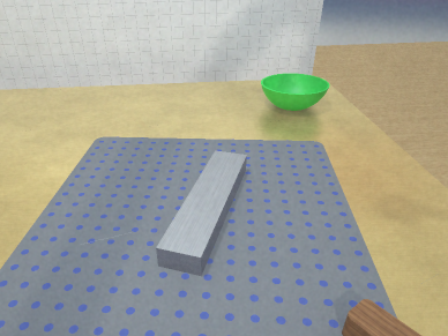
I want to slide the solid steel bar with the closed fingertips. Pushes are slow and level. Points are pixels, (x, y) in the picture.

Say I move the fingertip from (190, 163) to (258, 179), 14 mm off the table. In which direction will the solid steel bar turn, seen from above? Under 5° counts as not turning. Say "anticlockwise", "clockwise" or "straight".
clockwise

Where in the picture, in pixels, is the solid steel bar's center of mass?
(209, 201)
